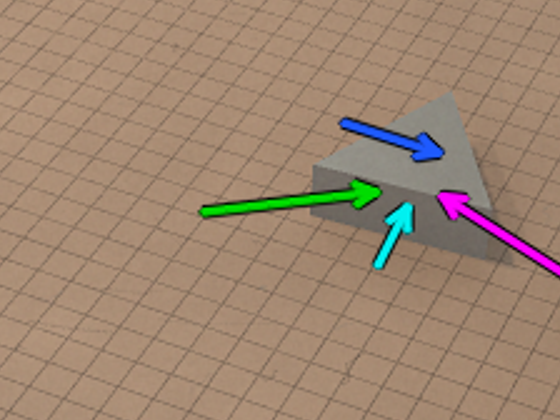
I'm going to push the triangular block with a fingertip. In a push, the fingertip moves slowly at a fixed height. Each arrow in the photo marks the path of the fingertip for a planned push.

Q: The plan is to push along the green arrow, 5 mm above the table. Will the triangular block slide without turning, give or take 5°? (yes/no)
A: yes
